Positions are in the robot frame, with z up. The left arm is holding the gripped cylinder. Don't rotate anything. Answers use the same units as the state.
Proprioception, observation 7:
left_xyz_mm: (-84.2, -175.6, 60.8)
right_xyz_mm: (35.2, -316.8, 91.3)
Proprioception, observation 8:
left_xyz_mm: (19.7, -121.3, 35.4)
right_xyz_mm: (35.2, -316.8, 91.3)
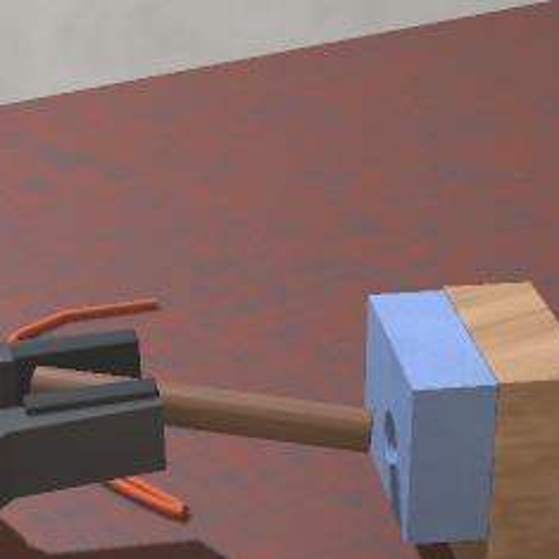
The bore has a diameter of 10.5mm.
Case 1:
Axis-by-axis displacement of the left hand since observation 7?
(103.9, 54.3, -25.4)
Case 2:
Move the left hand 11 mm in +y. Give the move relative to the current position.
(0.0, 11.0, 0.0)
